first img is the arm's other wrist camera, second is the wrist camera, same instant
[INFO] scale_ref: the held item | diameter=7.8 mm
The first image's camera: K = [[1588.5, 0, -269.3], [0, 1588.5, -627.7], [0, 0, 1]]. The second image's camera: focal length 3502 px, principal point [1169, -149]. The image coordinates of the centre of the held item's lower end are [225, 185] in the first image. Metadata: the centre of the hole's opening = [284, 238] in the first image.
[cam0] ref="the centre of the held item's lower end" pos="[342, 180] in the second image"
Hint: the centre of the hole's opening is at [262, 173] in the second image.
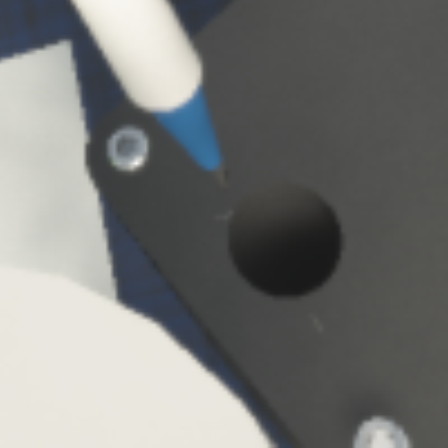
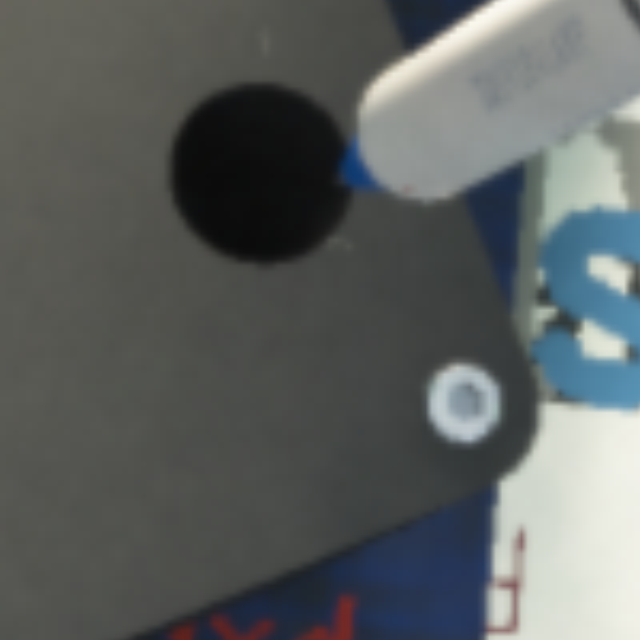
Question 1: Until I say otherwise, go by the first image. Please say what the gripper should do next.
Tilt the held item's tail end 4.6° down in the image, pivoting on its leading end. Shift the held item 0.003 m right and 0.002 m down in the image. Then push it straight in.
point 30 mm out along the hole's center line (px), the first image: [183, 81]
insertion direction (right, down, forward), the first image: [0.48, 0.75, 0.46]
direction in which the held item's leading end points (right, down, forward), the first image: [0.46, 0.79, 0.40]
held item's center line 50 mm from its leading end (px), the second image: [602, 27]
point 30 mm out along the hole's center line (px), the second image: [404, 51]
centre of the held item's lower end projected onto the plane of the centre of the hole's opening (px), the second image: [304, 210]
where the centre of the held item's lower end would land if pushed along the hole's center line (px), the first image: [251, 226]
